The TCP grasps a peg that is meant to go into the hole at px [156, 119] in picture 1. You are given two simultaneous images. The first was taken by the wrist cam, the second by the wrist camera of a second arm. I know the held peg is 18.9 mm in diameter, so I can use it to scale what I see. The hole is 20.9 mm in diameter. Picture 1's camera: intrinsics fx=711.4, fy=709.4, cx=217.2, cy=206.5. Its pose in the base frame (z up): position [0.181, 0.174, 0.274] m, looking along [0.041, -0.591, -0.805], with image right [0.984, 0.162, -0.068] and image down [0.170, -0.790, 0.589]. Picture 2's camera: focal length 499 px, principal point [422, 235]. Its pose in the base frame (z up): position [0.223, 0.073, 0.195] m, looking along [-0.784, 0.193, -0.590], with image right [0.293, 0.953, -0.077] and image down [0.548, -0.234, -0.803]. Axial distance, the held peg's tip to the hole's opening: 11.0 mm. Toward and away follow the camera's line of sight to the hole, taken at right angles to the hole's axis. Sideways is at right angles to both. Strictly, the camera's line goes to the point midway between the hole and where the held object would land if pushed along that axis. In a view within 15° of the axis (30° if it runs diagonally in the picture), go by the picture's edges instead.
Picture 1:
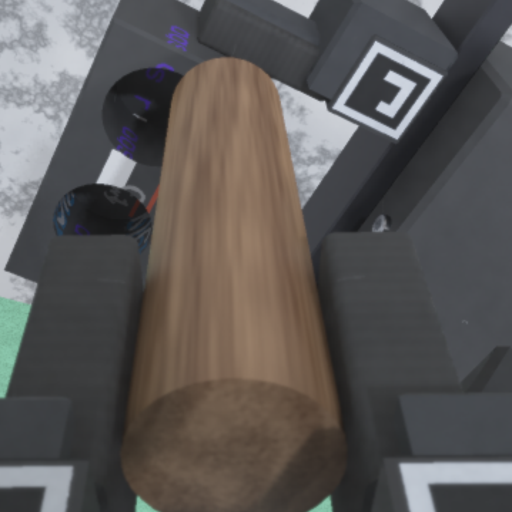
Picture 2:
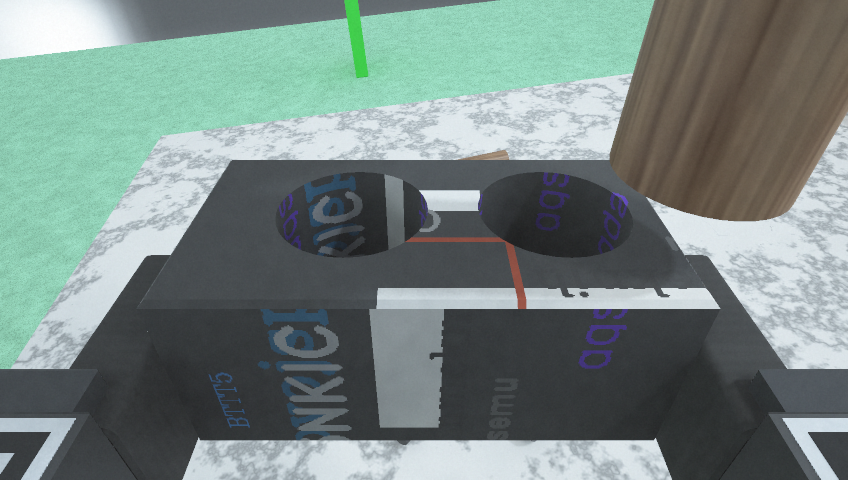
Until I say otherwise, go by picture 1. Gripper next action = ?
Move the peg 12.2 mm left and 8.9 mm to the far side. Then guide it straight in.
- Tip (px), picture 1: [226, 110]
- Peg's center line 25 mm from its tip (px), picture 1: [227, 180]
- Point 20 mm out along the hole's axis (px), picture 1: [145, 171]
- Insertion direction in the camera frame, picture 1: [0.02, -0.54, 0.84]
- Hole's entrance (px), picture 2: [553, 209]
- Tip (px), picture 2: [697, 171]
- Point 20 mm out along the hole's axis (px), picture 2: [581, 64]
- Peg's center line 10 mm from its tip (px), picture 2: [734, 83]
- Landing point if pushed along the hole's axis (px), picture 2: [667, 249]
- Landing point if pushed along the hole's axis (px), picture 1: [226, 85]
